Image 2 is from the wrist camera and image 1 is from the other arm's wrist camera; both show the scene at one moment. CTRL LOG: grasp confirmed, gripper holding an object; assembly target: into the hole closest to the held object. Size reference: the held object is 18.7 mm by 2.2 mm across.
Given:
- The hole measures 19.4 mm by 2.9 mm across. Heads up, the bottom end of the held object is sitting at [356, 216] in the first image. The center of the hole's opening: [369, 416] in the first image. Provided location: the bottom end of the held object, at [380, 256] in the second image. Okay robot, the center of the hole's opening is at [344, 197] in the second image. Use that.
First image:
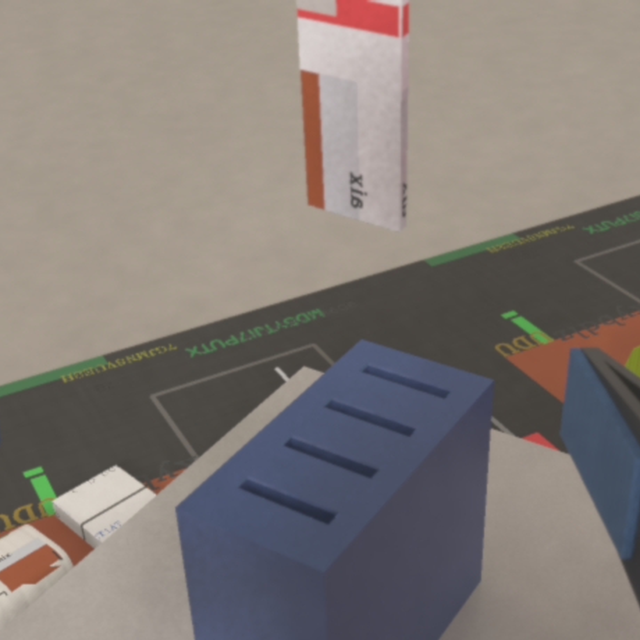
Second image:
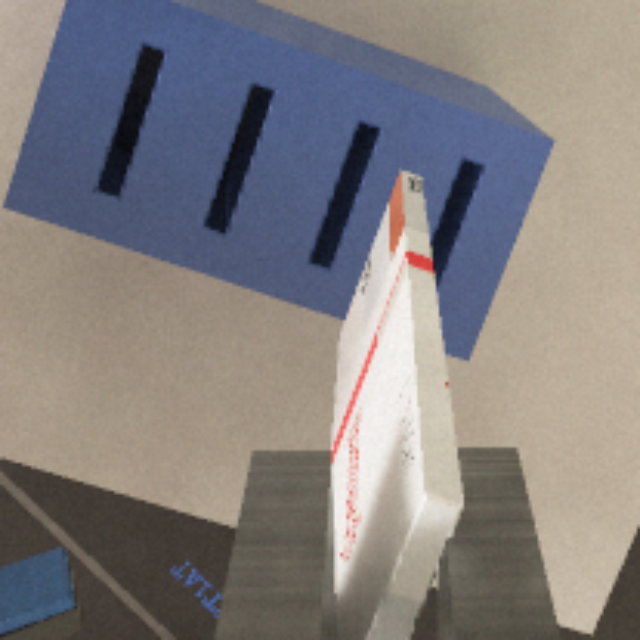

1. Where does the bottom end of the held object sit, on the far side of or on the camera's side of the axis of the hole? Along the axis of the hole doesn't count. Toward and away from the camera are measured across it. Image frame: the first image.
Far side
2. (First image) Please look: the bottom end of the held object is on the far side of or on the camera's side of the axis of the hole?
Far side
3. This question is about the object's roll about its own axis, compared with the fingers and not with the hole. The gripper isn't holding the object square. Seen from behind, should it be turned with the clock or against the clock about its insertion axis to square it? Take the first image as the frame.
It should be turned against the clock.
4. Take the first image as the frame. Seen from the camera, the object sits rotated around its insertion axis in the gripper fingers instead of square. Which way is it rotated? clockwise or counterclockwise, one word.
clockwise
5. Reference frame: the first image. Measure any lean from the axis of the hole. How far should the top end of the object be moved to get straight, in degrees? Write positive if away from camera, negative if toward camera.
+5°
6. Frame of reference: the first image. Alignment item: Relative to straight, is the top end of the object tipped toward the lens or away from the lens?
The top end is tipped 5° toward the lens.
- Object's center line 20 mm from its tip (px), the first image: [353, 110]
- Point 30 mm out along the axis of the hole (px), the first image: [367, 282]
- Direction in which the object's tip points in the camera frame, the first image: [0.05, 0.77, 0.64]
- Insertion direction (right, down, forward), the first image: [0.05, 0.83, 0.56]
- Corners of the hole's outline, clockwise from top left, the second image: [359, 122], [380, 129], [330, 269], [309, 262]
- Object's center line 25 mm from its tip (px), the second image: [380, 325]
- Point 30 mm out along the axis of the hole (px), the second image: [364, 248]
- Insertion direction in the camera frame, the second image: [-0.10, -0.30, 0.95]
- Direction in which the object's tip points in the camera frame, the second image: [-0.01, -0.32, 0.95]
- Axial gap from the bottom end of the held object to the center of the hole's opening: 42.8 mm
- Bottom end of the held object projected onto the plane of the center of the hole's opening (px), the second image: [348, 182]
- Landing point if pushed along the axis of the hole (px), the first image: [360, 413]
